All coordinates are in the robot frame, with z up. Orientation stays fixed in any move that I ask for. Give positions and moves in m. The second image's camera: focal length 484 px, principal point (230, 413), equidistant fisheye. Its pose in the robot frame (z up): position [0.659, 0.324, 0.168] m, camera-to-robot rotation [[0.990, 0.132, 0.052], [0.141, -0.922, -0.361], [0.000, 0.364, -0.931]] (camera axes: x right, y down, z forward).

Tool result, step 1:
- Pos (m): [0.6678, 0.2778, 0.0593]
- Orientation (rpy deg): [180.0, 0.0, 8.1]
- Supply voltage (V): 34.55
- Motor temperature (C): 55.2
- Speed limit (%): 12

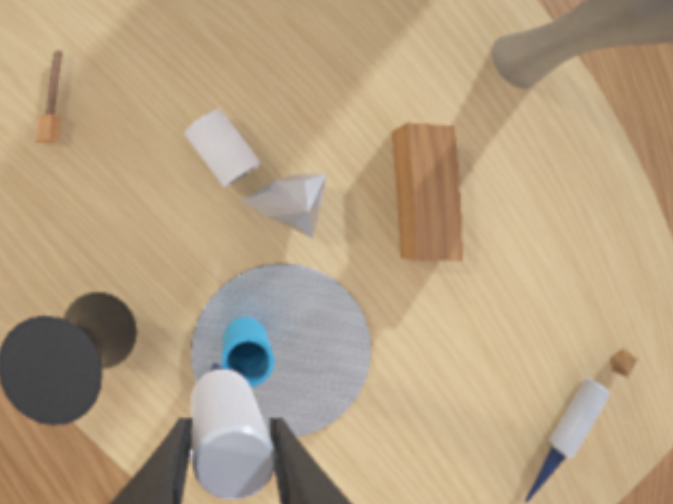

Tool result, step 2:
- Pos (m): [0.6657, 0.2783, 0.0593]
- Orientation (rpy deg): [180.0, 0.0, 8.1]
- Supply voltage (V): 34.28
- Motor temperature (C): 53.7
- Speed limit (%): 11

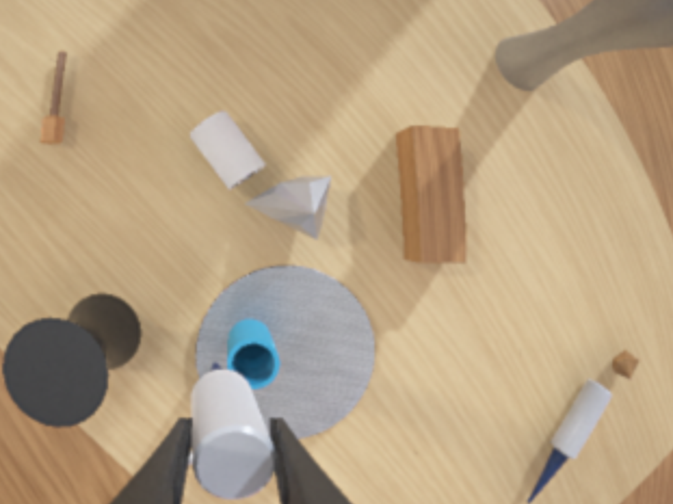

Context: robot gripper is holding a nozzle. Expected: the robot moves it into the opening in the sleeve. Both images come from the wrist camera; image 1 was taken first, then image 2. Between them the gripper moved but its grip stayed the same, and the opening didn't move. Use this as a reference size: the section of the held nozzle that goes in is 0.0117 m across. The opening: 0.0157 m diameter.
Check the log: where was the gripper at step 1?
[0.6678, 0.2778, 0.0593]
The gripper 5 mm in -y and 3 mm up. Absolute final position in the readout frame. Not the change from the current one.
[0.6657, 0.2733, 0.0623]
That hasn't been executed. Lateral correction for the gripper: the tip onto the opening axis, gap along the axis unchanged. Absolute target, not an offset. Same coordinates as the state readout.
[0.6793, 0.2806, 0.0593]
